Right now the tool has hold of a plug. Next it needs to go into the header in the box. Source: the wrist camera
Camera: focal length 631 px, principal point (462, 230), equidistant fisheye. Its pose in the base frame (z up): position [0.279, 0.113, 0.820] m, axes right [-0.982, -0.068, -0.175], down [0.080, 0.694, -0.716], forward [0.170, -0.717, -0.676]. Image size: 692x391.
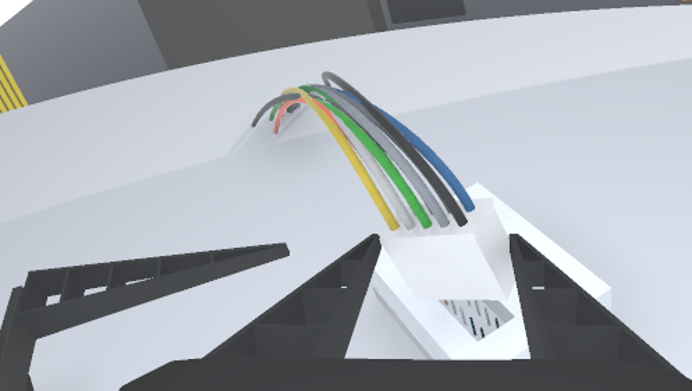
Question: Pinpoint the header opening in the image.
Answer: (467, 299)
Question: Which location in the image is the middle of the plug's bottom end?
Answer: (468, 283)
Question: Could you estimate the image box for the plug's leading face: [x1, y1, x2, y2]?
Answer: [417, 265, 522, 300]
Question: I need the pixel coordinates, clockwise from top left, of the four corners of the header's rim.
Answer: (422, 283), (458, 261), (515, 316), (477, 342)
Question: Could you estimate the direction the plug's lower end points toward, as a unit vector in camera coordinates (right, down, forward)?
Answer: [0.40, 0.73, 0.56]
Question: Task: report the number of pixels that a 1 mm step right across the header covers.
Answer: 3.0
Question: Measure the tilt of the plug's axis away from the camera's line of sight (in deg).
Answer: 52 degrees
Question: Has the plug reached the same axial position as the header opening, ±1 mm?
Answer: no
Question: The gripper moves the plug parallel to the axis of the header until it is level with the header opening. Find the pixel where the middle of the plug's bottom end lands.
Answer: (474, 307)
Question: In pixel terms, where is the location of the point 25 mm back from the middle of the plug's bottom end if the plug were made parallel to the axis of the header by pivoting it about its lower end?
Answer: (454, 226)
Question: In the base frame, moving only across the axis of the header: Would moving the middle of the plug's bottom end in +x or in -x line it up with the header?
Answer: +x
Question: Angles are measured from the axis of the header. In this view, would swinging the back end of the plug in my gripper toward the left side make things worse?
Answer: Yes
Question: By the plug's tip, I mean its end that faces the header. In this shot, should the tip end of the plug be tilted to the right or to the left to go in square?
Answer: It should be tilted to the left.
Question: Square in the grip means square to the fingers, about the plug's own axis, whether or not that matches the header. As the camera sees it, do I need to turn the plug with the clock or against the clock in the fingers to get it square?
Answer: against
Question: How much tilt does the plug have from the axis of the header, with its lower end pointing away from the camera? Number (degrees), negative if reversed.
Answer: -8
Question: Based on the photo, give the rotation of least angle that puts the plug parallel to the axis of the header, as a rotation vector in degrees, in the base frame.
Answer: [-5, -14, 0]
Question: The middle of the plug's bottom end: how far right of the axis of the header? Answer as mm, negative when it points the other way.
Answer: 1.9
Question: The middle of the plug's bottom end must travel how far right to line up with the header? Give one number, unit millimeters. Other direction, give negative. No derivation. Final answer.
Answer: -1.9
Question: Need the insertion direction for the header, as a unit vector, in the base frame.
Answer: [0.00, 0.00, -1.00]
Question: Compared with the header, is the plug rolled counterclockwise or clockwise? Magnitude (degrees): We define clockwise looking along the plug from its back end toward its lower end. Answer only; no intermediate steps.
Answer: counterclockwise, 34 degrees
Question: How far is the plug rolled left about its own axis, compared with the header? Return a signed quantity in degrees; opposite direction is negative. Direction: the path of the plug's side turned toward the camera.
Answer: -34
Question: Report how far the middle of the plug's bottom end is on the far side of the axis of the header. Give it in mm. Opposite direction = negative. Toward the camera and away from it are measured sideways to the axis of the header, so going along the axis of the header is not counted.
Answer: -4.0
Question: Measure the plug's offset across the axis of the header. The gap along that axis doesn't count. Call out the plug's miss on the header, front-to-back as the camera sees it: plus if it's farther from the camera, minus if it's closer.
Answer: -4.0 mm
